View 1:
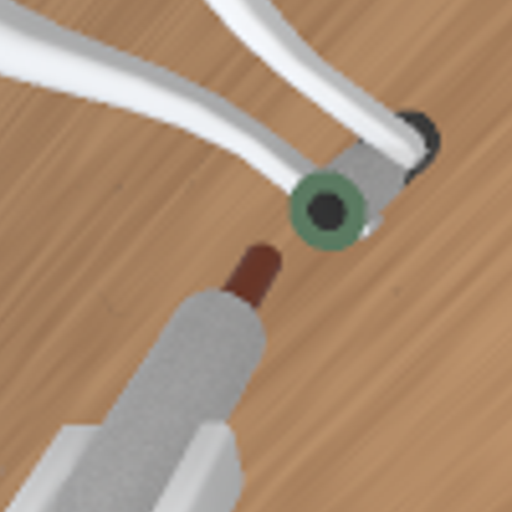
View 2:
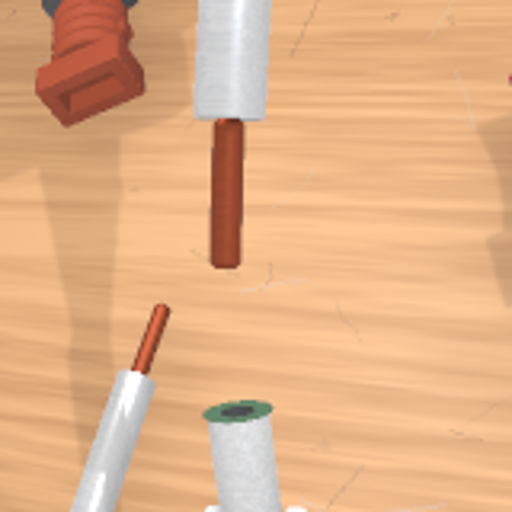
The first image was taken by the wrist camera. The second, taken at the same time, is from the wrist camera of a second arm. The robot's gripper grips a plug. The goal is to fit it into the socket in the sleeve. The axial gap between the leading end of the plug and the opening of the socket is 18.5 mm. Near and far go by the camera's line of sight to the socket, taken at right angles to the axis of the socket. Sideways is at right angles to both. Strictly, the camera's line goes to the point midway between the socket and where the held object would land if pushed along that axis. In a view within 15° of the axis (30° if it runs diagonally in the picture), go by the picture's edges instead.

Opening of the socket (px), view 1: (327, 211)
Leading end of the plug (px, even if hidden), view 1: (264, 258)
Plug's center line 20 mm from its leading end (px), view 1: (213, 343)
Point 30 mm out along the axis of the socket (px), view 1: (236, 289)
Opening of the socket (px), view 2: (237, 411)
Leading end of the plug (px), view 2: (225, 267)
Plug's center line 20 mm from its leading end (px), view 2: (229, 102)
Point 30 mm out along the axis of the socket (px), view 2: (214, 173)
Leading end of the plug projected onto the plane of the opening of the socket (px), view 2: (241, 413)
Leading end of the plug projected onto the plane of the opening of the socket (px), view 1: (318, 212)
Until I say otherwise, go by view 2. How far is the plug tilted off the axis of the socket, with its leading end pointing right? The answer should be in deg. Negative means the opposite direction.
-6
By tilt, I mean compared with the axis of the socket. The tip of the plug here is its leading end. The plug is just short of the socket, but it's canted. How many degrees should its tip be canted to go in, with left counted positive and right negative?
-6°
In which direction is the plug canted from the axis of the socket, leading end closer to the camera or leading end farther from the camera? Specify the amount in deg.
6° closer
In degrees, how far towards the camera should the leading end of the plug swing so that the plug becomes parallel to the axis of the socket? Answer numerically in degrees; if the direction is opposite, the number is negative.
-6
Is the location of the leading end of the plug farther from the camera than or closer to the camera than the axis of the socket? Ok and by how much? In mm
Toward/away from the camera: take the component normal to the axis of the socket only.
1 mm closer
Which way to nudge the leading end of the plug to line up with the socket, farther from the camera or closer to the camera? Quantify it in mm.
1 mm farther
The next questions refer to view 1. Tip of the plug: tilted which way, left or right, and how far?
4° to the left
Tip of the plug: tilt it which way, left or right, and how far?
4° to the right
